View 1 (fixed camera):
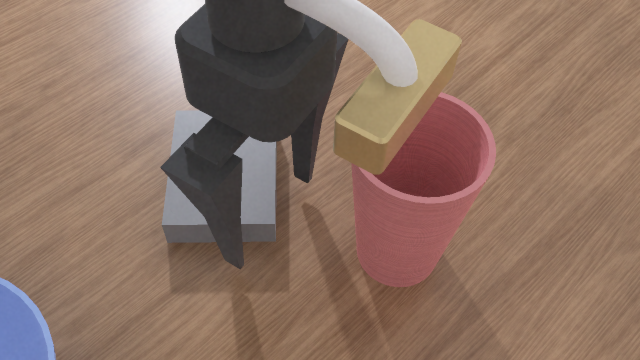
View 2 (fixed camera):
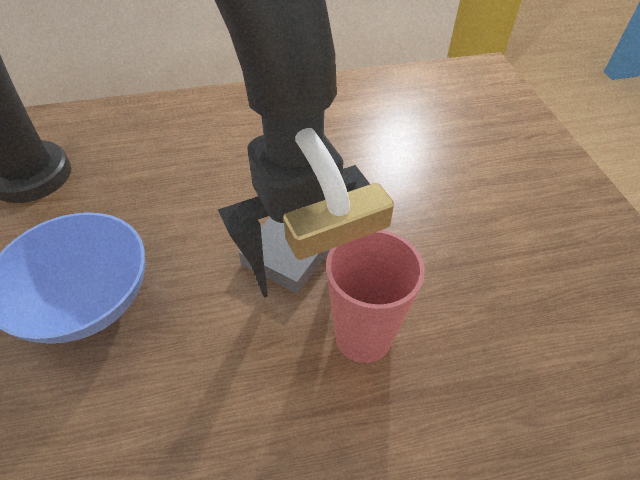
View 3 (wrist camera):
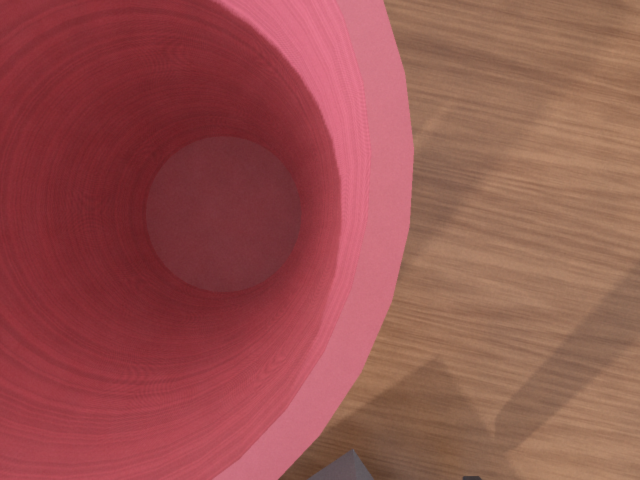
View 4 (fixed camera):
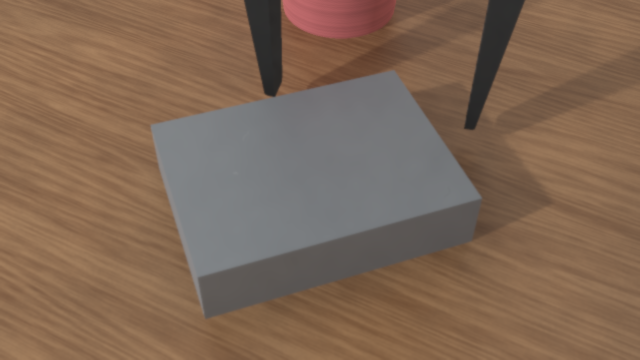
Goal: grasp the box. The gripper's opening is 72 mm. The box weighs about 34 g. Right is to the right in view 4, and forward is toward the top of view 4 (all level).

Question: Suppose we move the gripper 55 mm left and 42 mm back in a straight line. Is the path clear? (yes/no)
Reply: no
